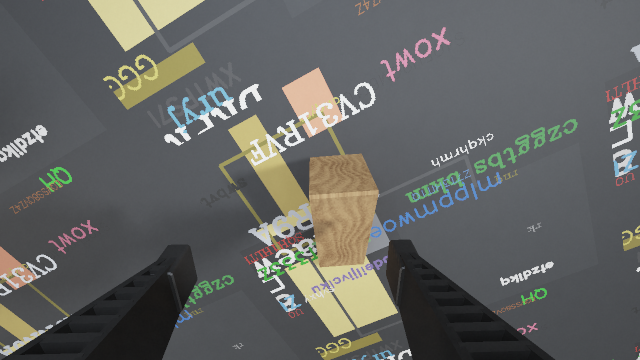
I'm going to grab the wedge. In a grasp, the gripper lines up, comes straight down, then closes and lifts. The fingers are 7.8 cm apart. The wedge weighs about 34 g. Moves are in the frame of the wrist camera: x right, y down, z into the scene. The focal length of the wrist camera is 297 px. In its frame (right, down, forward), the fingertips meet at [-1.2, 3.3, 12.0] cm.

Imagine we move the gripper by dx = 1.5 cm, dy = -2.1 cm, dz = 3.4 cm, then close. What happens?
It's held firmly, and lifts cleanly.
